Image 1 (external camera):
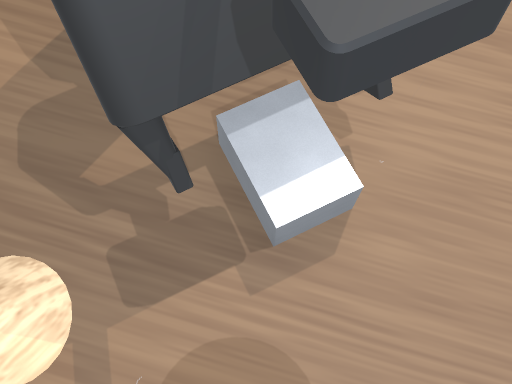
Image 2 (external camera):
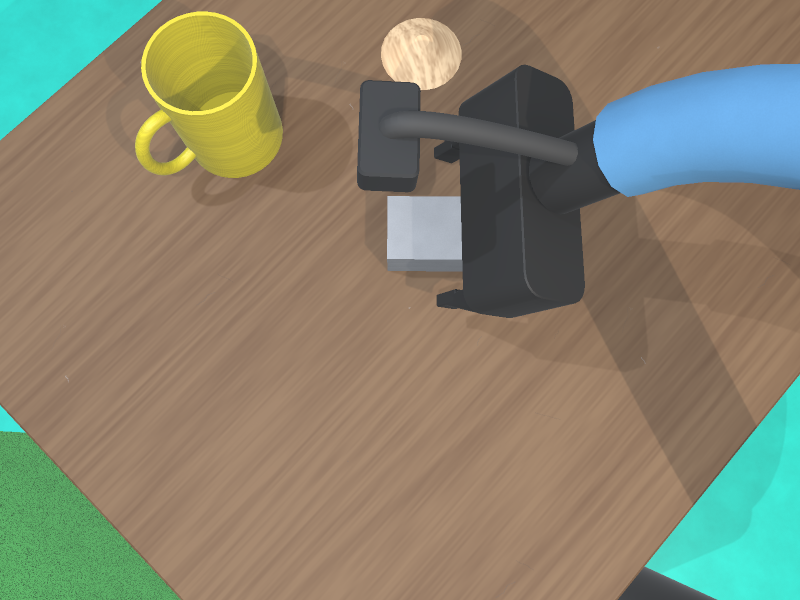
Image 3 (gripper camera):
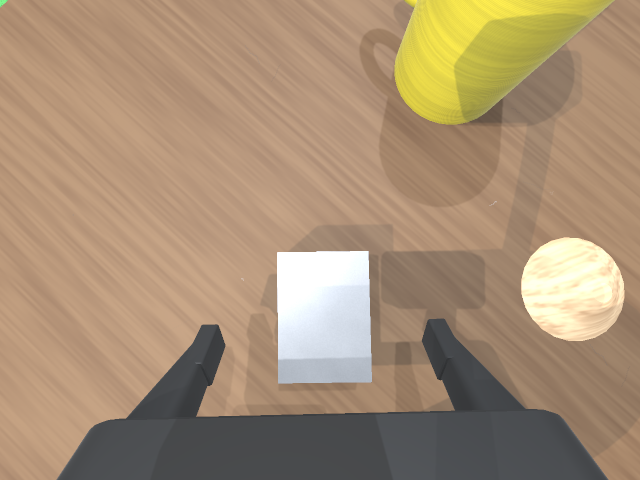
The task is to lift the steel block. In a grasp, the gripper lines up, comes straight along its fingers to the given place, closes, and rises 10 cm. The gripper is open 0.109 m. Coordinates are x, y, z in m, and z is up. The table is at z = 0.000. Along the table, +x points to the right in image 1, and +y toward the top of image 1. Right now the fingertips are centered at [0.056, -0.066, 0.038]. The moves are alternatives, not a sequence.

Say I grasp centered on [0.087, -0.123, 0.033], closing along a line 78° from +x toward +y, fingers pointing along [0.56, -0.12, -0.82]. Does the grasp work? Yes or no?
No

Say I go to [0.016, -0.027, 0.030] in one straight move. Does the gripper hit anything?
No

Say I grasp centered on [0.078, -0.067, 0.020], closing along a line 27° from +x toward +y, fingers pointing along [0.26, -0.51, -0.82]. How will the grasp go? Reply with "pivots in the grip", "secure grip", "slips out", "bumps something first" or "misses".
secure grip

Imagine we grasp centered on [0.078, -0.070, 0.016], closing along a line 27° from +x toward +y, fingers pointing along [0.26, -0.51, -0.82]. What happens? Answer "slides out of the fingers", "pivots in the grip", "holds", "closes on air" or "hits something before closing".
holds

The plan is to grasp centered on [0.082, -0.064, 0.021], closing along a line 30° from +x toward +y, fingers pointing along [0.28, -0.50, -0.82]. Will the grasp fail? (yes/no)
no

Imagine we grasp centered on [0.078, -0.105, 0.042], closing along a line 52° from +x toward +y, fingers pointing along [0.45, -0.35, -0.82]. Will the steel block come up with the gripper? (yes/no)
no

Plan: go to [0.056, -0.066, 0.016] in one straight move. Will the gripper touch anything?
No

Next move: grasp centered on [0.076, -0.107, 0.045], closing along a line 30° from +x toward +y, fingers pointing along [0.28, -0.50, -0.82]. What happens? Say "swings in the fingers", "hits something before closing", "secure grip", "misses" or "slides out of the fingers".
misses

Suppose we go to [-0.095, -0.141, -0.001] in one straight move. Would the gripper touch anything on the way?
Yes

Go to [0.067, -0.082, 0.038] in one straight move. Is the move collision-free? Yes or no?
Yes
